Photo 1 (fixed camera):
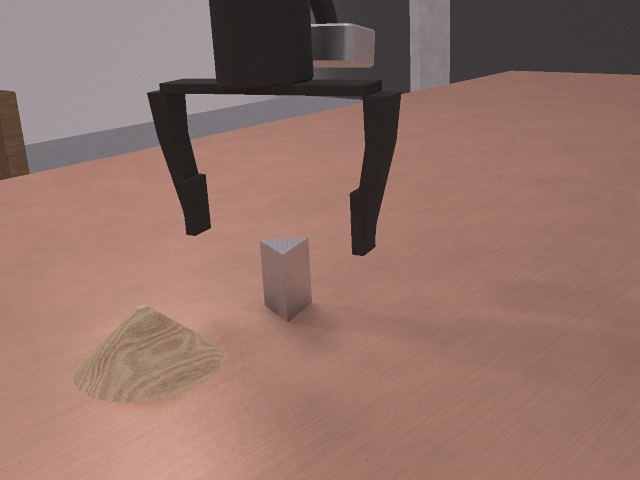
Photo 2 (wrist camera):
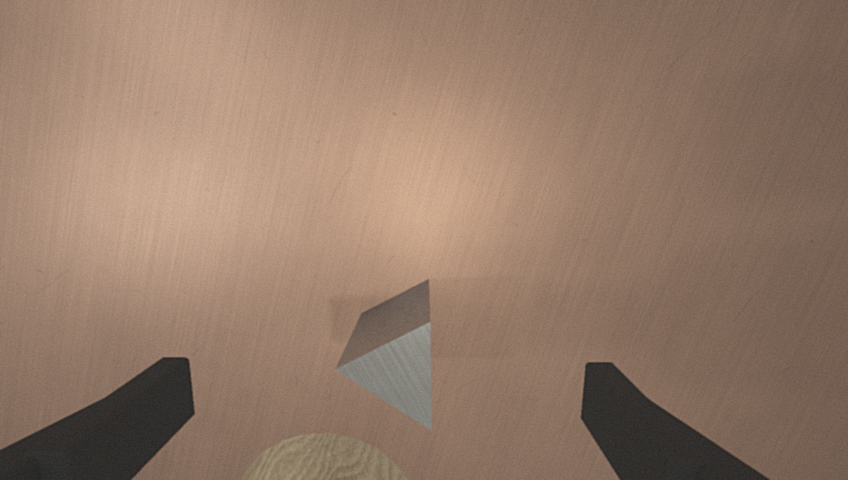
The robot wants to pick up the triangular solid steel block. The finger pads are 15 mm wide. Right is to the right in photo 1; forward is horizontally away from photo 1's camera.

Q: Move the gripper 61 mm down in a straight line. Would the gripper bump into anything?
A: Yes
